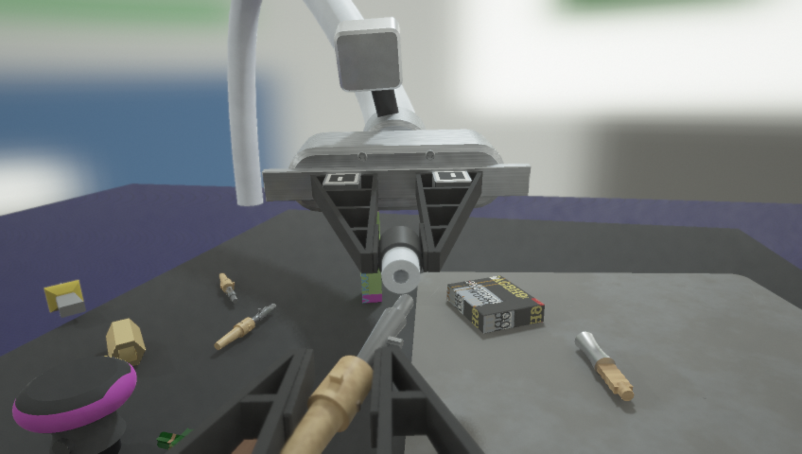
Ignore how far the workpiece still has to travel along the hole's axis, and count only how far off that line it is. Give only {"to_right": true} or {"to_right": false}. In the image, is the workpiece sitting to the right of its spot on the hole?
{"to_right": true}

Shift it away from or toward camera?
Away

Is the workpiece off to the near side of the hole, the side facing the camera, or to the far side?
near

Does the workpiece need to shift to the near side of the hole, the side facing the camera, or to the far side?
far

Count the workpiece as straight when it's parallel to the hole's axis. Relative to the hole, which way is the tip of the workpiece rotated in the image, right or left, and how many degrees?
Right, 24 degrees

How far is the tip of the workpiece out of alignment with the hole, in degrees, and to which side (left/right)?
24 degrees, right
